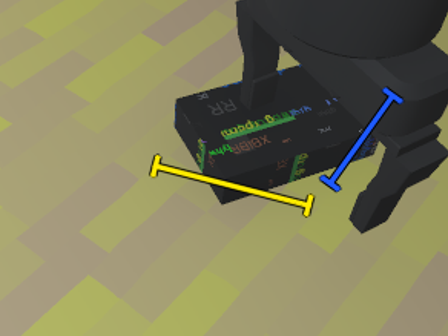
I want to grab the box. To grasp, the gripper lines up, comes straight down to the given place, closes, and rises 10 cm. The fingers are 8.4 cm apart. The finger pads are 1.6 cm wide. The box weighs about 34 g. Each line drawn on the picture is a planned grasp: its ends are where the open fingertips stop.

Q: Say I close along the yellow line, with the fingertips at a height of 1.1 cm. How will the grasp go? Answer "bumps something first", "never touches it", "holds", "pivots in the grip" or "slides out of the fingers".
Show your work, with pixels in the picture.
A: Open fingertips: [155, 166] and [308, 205]
Way in: clear.
The fingers overlap it by 1.1 cm from their tips.
They meet a corner or a slope.
That's too steep for friction to hold.
Answer: slides out of the fingers
